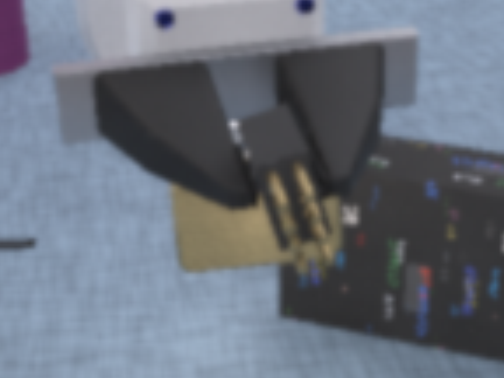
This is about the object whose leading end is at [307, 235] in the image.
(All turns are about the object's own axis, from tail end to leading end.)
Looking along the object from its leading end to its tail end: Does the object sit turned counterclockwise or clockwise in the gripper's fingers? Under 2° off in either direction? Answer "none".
counterclockwise
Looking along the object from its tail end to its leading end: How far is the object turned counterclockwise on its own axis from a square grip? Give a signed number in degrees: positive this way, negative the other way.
-15
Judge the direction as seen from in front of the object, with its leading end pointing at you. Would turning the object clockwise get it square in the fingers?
yes
